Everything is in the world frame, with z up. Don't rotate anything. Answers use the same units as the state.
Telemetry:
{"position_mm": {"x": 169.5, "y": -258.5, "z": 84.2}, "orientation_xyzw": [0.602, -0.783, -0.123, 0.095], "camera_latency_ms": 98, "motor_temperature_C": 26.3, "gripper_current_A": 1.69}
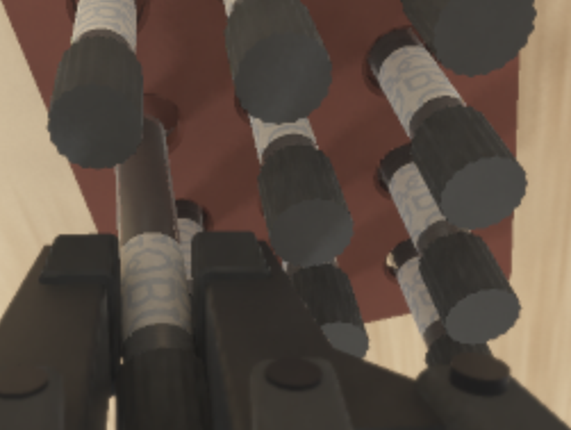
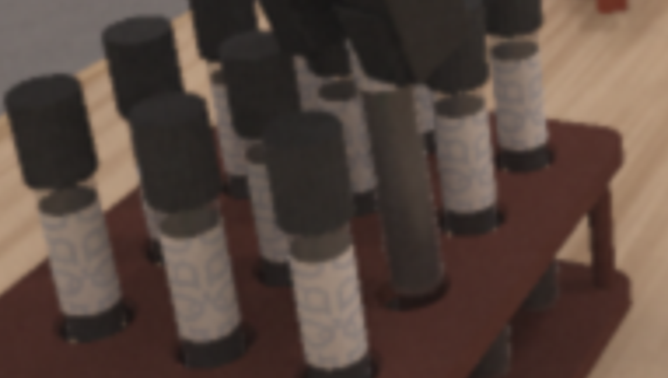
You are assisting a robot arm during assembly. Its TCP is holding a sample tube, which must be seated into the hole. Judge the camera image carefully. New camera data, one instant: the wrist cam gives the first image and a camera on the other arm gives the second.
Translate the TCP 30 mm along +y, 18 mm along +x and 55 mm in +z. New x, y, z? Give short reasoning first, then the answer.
Now at {"x": 169.5, "y": -258.5, "z": 84.2}
Move by {"x": 18.0, "y": 30.0, "z": 55.0}
x: 169.5 + 18.0 = 187.5
y: -258.5 + 30.0 = -228.5
z: 84.2 + 55.0 = 139.2
Final answer: {"x": 187.5, "y": -228.5, "z": 139.2}

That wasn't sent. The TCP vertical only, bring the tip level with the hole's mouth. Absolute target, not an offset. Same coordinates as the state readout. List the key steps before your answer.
Now at {"x": 169.5, "y": -258.5, "z": 84.2}
Move by {"x": 0.0, "y": 0.0, "z": -1.4}
x: 169.5 + 0.0 = 169.5
y: -258.5 + 0.0 = -258.5
z: 84.2 - 1.4 = 82.8
Final answer: {"x": 169.5, "y": -258.5, "z": 82.8}
